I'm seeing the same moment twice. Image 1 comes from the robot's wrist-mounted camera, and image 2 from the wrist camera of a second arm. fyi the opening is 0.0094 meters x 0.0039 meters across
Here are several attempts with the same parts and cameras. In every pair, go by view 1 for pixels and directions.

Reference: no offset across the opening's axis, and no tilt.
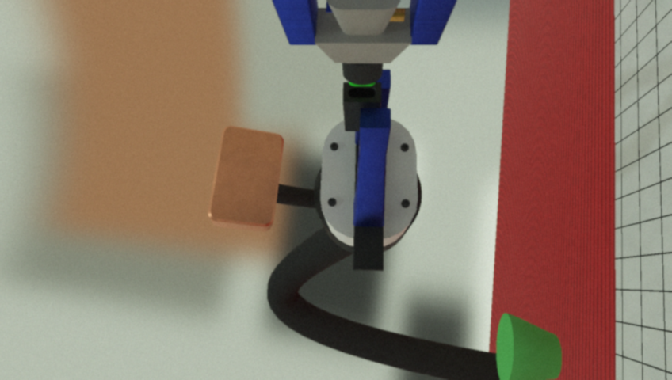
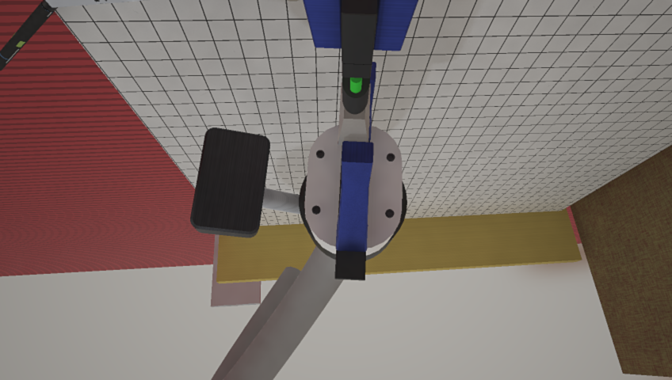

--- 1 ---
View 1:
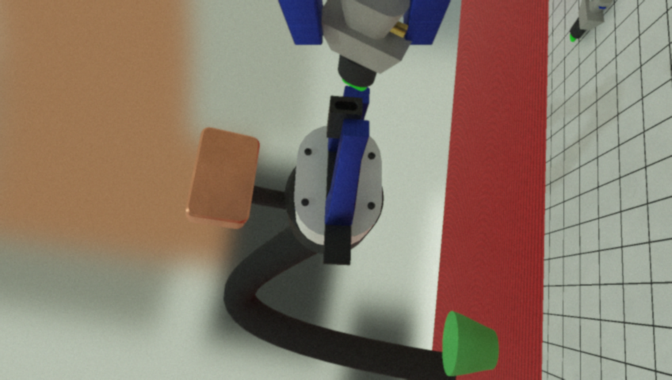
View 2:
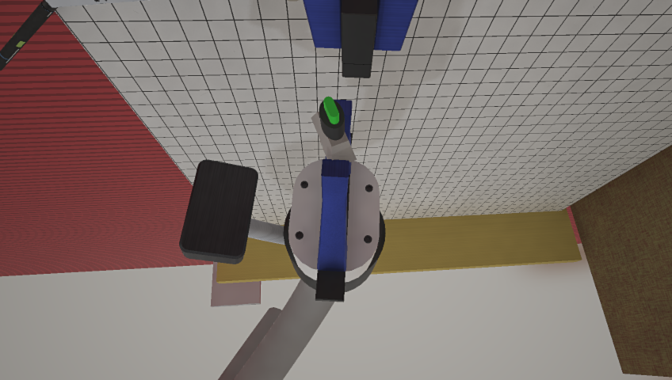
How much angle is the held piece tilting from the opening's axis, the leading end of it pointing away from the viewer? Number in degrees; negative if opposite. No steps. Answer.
0

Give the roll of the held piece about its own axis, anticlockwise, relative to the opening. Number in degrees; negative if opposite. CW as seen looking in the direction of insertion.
-25

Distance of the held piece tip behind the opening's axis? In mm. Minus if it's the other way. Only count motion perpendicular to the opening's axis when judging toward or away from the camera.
-8.3

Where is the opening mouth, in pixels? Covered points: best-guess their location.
(346, 105)

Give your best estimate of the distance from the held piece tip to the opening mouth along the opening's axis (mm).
28.7 mm

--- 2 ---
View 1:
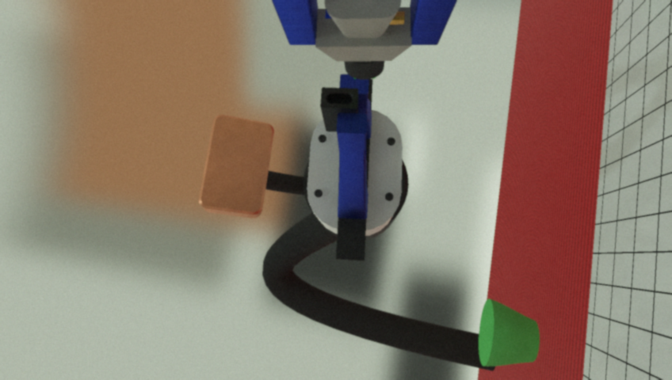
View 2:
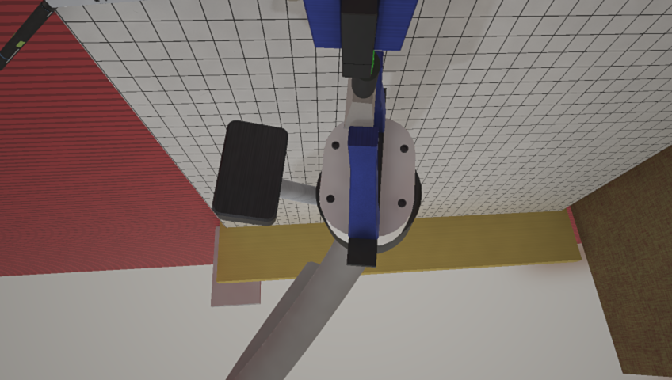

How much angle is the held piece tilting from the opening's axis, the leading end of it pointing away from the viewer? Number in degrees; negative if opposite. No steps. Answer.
3

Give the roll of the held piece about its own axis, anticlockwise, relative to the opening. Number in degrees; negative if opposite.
2

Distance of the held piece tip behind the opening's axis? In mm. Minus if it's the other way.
2.8

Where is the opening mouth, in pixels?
(339, 97)

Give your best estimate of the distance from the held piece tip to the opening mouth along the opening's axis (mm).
10.8 mm

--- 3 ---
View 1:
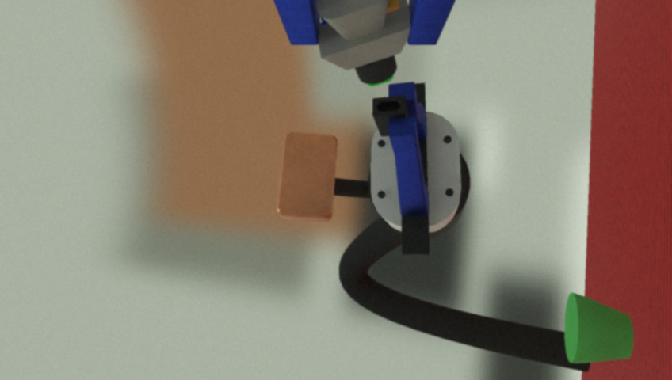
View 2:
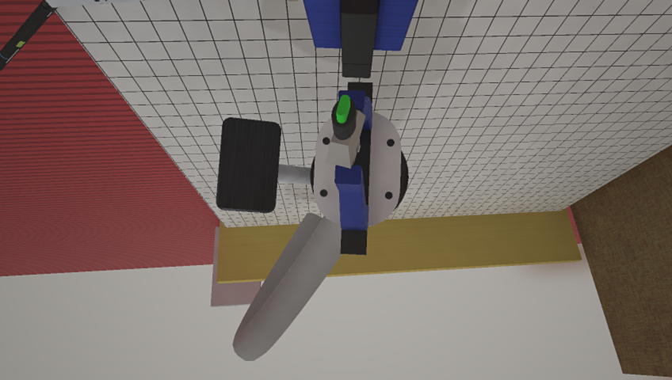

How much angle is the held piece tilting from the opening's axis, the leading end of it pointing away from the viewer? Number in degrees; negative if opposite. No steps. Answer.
-3

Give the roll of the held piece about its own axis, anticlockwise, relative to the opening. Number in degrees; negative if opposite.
12

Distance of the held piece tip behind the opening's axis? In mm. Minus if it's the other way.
-4.3

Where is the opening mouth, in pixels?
(388, 105)

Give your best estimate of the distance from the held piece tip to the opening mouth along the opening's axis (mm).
28.9 mm

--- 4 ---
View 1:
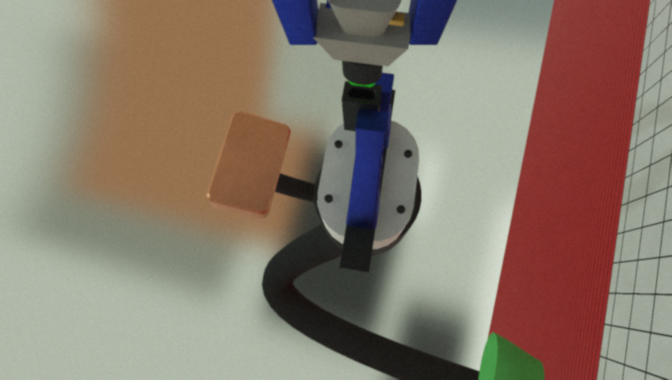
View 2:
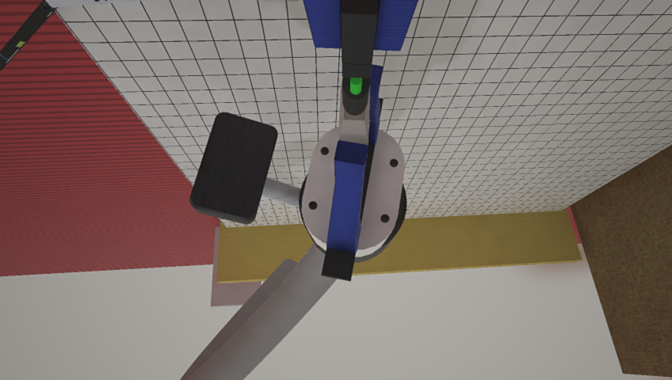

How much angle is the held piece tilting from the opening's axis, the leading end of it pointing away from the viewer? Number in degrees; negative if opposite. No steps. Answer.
0

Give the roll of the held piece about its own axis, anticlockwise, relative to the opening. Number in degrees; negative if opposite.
0

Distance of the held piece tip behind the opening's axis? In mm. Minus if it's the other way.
0.0

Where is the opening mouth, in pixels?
(361, 93)

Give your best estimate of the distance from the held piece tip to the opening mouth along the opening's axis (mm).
7.3 mm

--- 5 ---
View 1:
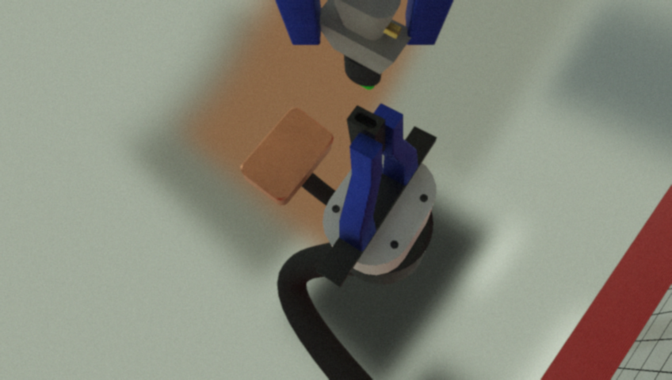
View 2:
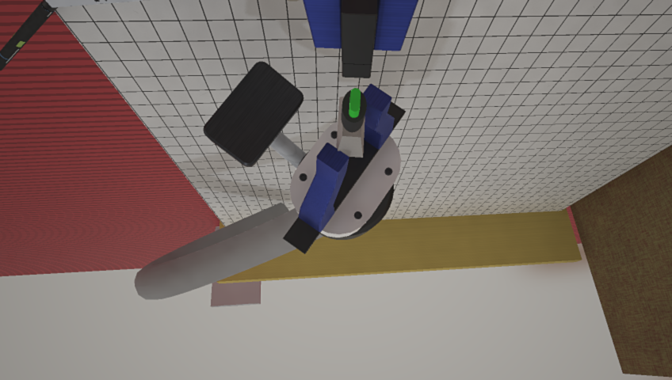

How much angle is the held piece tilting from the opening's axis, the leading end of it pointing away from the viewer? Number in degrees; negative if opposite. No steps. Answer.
6

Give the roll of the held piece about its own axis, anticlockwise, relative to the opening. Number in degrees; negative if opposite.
0

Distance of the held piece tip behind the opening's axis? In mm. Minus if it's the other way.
0.1

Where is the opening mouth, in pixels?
(365, 119)

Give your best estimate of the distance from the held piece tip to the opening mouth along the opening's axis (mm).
23.4 mm
